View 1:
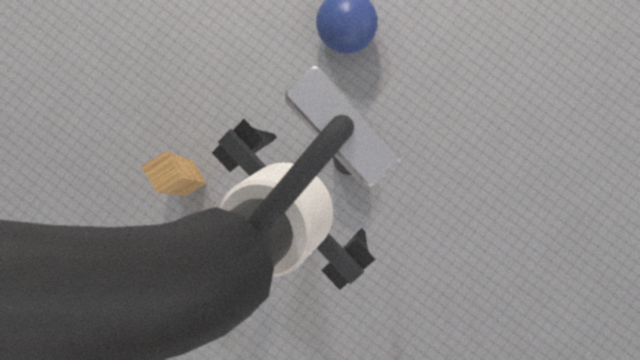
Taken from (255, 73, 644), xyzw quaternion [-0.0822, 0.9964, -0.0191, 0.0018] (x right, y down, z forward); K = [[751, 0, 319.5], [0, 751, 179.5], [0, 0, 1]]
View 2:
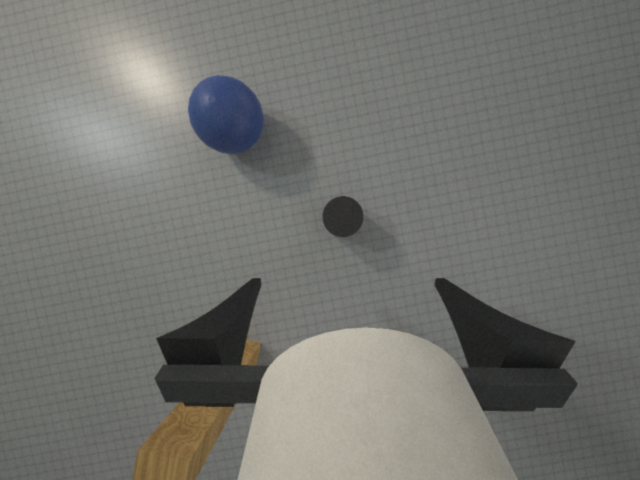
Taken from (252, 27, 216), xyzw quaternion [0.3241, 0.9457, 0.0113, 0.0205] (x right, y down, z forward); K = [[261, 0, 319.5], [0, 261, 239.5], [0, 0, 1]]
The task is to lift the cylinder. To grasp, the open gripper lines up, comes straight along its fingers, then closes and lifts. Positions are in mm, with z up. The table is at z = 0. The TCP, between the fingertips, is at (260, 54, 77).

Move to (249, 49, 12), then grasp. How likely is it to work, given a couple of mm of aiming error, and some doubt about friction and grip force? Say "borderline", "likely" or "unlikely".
unlikely

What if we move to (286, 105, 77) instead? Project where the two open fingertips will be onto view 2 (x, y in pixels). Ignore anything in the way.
(282, 382) and (454, 384)

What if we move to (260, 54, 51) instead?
(271, 273) and (418, 273)

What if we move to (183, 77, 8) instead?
(376, 227) and (496, 226)

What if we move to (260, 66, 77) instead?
(273, 297) and (447, 297)
